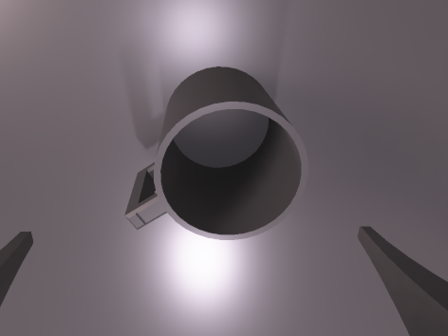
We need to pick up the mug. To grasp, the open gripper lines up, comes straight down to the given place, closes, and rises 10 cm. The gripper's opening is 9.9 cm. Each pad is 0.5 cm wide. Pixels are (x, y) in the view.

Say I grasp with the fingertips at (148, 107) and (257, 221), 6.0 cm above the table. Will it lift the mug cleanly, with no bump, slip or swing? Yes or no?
Yes
